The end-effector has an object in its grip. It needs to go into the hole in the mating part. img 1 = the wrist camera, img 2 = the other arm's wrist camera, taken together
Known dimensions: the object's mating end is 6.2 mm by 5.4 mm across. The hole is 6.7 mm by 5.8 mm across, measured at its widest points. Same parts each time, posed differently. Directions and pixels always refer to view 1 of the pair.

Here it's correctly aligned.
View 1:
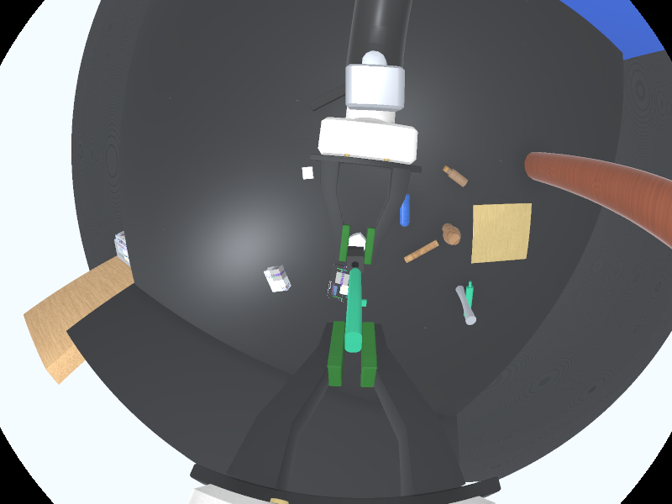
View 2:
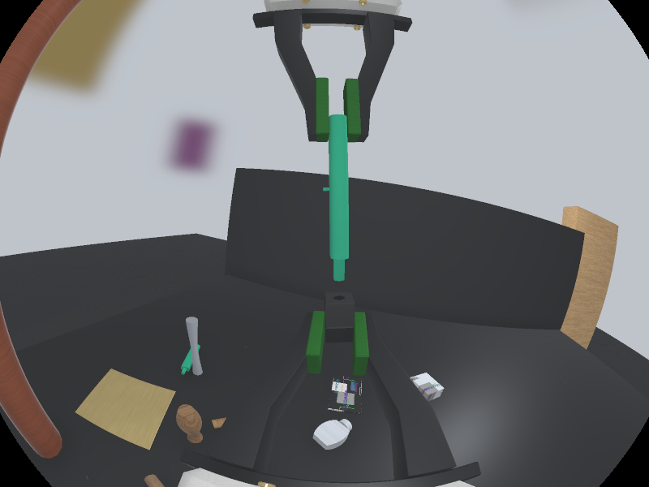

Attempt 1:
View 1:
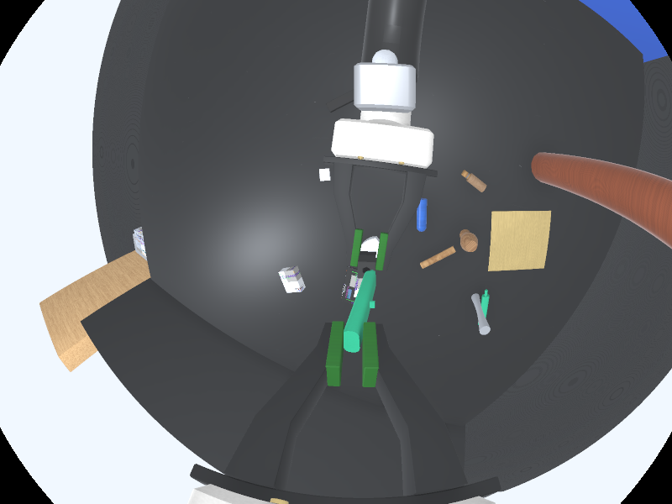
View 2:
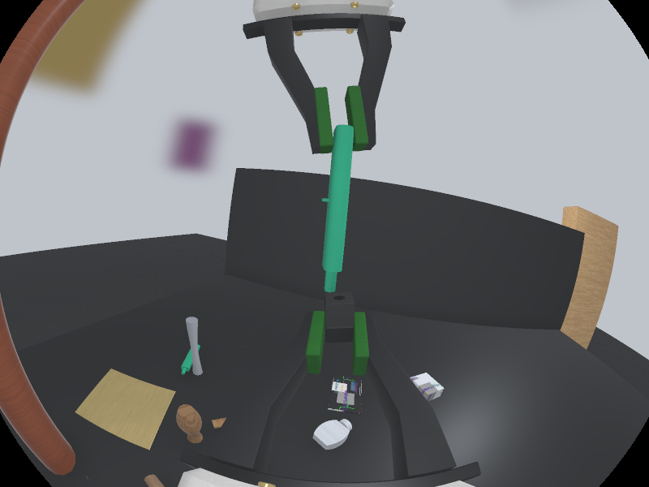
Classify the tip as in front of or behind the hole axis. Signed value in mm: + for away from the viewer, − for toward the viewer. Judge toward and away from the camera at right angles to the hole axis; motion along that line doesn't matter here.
-0.9
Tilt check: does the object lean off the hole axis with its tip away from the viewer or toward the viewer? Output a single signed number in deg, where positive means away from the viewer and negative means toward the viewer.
0.3
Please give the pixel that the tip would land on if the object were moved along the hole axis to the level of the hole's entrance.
(372,270)
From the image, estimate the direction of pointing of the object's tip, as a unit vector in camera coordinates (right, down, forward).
[0.26, -0.34, 0.90]
